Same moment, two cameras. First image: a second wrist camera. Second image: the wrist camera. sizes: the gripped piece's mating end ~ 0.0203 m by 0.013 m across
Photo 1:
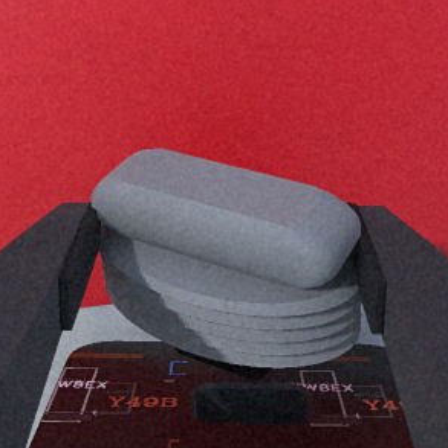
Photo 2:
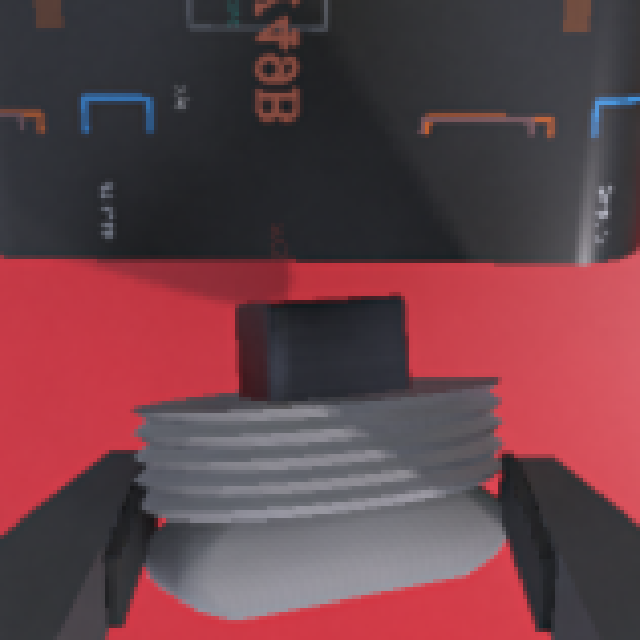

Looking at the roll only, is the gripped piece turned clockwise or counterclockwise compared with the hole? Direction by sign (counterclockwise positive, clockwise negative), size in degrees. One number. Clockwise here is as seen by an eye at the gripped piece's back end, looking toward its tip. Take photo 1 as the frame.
-29.1

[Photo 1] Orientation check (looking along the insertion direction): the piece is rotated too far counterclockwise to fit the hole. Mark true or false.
False

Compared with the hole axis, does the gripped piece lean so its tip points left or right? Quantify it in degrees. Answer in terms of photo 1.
Right, 3.3°

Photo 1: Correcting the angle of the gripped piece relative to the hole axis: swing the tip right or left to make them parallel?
Left

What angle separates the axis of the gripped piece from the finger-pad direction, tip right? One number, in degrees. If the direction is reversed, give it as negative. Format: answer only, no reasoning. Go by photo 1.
+3.8

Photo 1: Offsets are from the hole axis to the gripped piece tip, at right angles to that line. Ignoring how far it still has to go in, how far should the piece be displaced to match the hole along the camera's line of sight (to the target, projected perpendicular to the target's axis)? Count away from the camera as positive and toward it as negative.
+5.2 mm

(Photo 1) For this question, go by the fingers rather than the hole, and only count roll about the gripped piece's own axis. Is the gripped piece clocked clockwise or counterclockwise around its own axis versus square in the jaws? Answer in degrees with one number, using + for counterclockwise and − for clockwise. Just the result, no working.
-28.4

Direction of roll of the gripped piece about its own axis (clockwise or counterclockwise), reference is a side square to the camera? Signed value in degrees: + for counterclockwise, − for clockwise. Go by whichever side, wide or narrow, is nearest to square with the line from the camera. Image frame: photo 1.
-31.3

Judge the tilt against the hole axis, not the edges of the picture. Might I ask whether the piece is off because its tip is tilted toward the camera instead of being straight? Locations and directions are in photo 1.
No

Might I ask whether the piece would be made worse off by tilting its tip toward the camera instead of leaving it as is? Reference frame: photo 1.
No
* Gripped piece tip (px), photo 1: (230, 345)
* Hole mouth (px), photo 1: (252, 402)
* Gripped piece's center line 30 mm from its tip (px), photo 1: (221, 220)
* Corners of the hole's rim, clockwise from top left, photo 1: (196, 384), (305, 385), (313, 422), (193, 420)
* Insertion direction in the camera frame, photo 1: [-0.01, 0.99, 0.13]
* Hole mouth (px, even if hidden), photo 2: (285, 182)
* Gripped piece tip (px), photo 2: (319, 298)
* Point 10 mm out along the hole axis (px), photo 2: (285, 255)
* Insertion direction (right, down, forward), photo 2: [0.01, -0.92, -0.39]
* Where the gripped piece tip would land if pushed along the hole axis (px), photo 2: (320, 194)
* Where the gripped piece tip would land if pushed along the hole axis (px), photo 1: (229, 413)

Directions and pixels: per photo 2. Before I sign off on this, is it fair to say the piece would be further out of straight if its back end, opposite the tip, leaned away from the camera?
No

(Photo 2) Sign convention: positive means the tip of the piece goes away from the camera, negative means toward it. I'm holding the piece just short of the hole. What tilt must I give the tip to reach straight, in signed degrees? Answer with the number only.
-21.6

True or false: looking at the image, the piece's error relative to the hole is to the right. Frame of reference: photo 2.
True
